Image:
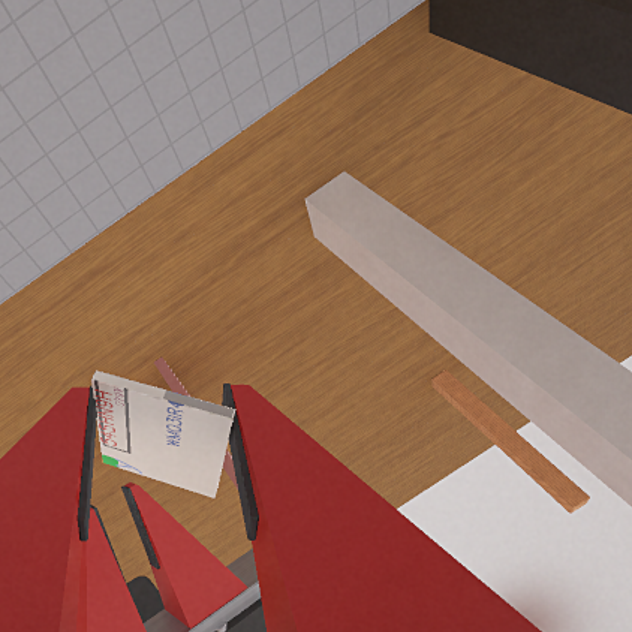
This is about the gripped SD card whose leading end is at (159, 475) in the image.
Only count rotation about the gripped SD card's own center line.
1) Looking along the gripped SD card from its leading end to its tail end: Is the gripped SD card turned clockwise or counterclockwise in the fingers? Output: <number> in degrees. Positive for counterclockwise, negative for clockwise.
20

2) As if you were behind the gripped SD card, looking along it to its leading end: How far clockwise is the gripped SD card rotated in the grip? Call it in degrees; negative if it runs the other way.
20

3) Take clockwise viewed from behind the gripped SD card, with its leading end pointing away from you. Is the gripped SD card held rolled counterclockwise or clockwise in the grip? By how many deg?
Clockwise, 20°

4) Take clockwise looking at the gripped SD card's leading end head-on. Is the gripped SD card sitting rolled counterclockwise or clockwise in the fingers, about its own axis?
Counterclockwise
